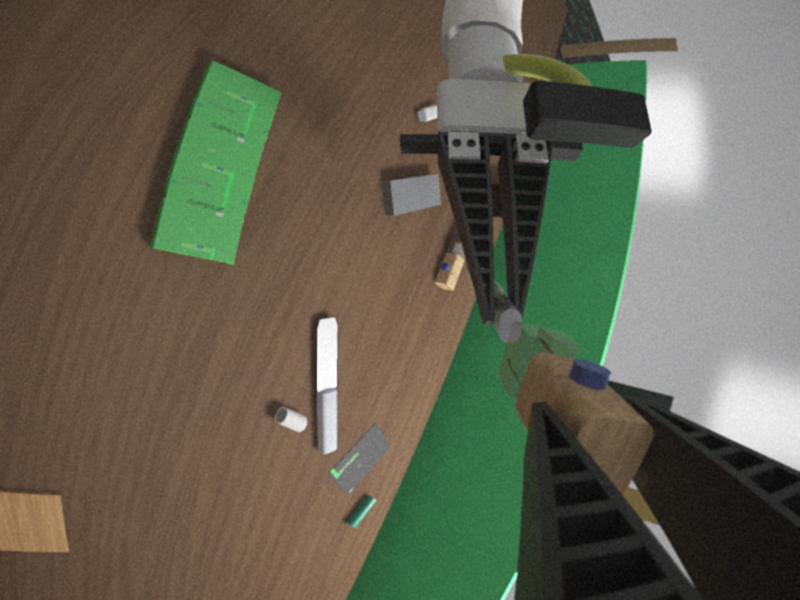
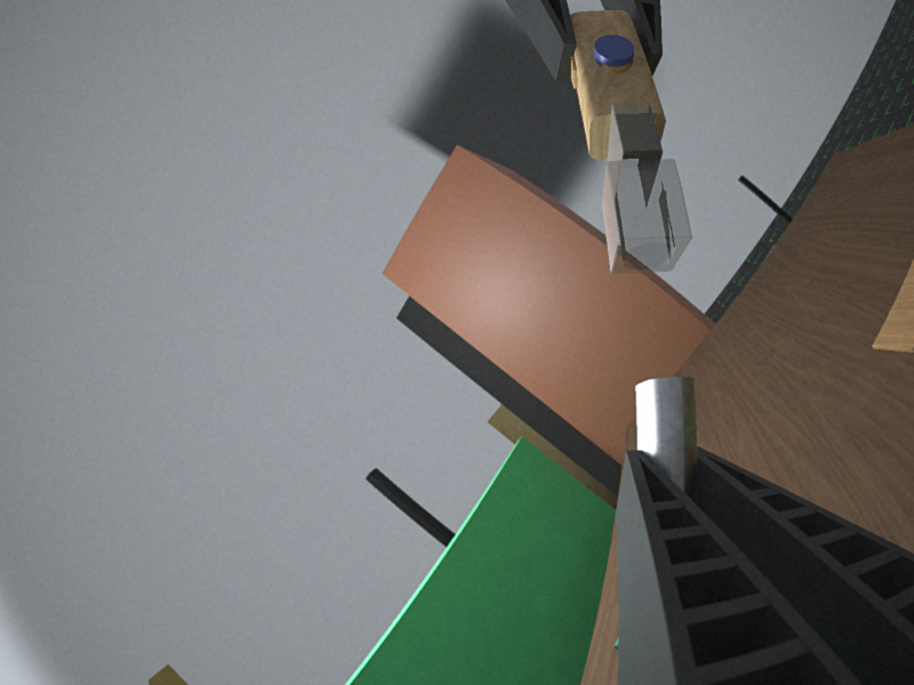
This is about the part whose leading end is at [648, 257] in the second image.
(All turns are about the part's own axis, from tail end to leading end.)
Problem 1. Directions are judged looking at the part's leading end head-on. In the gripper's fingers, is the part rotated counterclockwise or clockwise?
Counterclockwise
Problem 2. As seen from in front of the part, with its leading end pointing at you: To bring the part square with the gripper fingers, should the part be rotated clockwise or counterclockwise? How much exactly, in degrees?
12.3 degrees clockwise
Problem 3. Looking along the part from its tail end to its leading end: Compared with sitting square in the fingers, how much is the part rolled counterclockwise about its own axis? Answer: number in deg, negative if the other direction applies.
-12.3
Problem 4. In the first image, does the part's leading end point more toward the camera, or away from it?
Away
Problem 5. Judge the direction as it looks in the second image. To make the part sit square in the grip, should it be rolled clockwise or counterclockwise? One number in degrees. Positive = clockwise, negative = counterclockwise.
+12.3
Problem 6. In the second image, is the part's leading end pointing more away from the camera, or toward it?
Toward
